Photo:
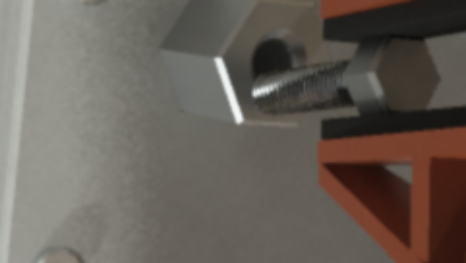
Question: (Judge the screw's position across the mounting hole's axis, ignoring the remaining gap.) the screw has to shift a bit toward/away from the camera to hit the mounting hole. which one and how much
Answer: away, 1 mm
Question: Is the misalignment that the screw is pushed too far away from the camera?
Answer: No
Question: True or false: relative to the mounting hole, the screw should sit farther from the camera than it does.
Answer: True
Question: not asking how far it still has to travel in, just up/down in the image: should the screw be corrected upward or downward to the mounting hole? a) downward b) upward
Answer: b
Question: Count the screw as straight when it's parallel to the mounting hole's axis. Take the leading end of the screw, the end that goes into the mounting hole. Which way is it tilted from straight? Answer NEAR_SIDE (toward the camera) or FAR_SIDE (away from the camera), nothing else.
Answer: FAR_SIDE
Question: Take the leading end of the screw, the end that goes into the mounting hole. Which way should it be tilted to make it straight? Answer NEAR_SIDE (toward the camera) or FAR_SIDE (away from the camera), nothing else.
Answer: NEAR_SIDE
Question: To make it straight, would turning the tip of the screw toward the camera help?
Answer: Yes
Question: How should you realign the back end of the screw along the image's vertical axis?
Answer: Tilt it down
